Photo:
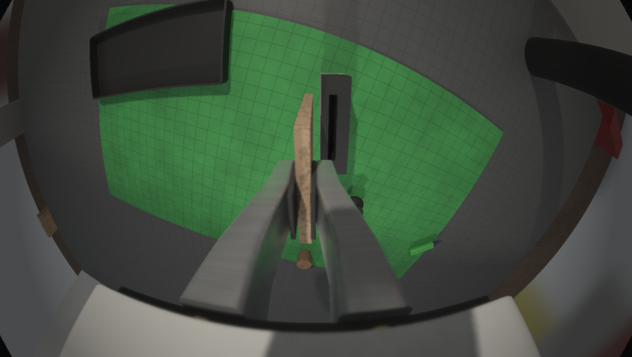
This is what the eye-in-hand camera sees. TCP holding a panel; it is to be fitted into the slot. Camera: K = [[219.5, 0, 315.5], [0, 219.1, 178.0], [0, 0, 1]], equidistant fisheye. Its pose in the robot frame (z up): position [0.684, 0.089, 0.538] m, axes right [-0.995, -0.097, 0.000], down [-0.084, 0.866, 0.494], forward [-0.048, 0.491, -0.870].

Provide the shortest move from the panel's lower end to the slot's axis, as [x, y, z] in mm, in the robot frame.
[-20.3, 0.8, 0.0]
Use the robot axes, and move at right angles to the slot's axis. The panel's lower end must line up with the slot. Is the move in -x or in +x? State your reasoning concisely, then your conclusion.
Move right ≈ 19.8 mm, along [-0.98, -0.18, 0.00]
Move away from the camera ≈ 4.4 mm, along [-0.18, 0.98, 0.00]
x: 19.8 × -0.98 + 4.4 × -0.18 = -20.2 mm
Answer: -x
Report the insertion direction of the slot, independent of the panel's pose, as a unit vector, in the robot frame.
[0.00, 0.00, -1.00]
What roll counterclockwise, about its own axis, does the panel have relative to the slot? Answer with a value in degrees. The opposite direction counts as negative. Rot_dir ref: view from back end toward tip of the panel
0
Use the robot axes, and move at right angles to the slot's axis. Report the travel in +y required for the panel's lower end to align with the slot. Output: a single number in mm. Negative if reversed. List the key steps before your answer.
Move right ≈ 19.8 mm, along [-0.98, -0.18, 0.00]
Move away from the camera ≈ 4.4 mm, along [-0.18, 0.98, 0.00]
y: 19.8 × -0.18 + 4.4 × 0.98 = 0.7 mm
Answer: 0.7
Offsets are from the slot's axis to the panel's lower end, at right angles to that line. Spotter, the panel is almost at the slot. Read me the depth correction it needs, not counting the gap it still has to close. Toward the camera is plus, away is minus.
-4.4 mm
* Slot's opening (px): (332,129)
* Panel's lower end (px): (309,130)
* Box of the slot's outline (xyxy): [327, 94, 337, 160]
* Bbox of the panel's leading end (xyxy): [304, 93, 313, 163]
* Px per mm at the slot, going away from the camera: 1.1
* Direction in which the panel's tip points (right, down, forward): [0.00, -0.49, 0.87]
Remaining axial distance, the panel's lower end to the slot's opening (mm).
Can't tell exactly at this size: roughly 0 to 19 mm. A closer look would help.
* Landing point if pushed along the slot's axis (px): (309,126)
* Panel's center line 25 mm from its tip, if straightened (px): (308,140)
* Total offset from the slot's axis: 20.3 mm
